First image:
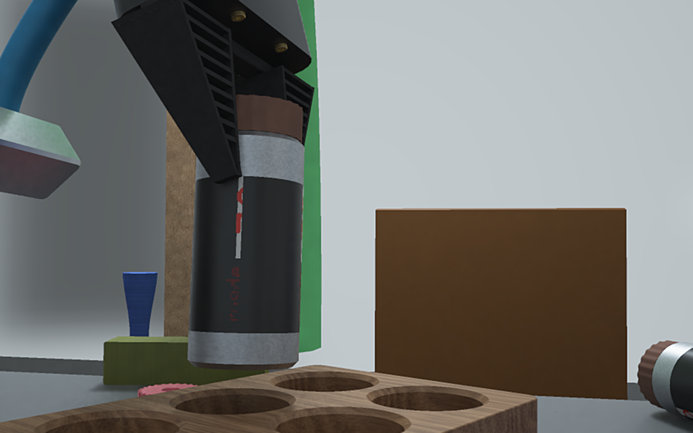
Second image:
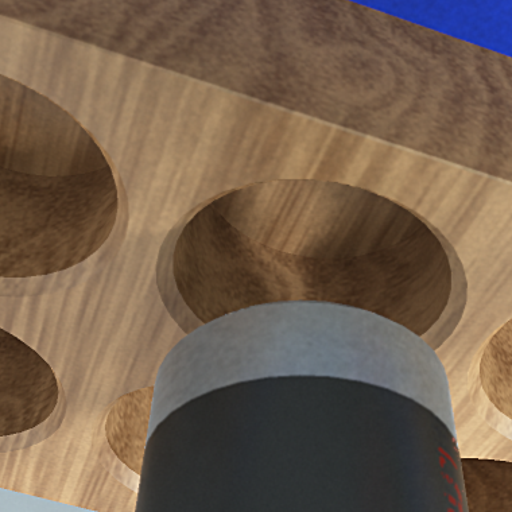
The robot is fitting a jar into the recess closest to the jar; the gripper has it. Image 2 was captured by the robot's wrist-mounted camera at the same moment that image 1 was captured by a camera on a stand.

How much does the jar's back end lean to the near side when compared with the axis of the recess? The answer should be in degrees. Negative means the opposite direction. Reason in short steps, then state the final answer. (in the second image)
Leading end at [301, 384]
10 mm back along its center line: [301, 454]
If it were straight, that would be at [295, 455]
The difference has a component of 0.8 px to the near side
At about 4.29 px/mm, that's 0.8 / 4.29 = 0.2 mm
Its back end leans asin(0.2 / 10) = 1° that way, so its leading end points to the far side
=> +1
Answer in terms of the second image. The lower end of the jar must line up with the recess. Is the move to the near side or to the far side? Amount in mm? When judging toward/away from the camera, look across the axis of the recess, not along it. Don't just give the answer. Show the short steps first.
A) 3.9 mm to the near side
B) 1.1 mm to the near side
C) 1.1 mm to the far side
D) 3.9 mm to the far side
The second image: leading end at [301, 384], recess at [309, 291]
The first image: leading end at [243, 365], recess at [233, 400]
Let g be the gap along the axis, d the offset away from the second image's camera, and s the offset to the right in the second image
s ≈ 0.1 mm
In the second image it looks 12.0 mm out along the axis: 0.78 g + 0.63 d = 12.0
In the first image it looks 11.6 mm out along the axis: 0.98 g - 0.11 d + 0.17 s = 11.6
Solving: g = 12.3 mm, d = 3.9 mm
=> A
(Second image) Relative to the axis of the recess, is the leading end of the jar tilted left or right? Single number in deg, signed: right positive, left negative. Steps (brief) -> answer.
Leading end at [301, 384]
10 mm back along its center line: [301, 454]
If it were straight, that would be at [295, 455]
The difference has a component of 6.7 px right
At about 8.11 px/mm, that's 6.7 / 8.11 = 0.8 mm
Its back end leans asin(0.8 / 10) = 5° that way, so its leading end points left
=> -5
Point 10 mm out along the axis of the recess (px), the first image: [233, 371]
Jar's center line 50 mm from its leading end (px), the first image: [248, 222]
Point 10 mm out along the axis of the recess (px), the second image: [304, 352]
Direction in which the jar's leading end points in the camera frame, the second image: [0.00, -0.61, 0.79]
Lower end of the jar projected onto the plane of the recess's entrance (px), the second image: [308, 309]
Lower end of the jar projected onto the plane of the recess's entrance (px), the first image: [243, 401]
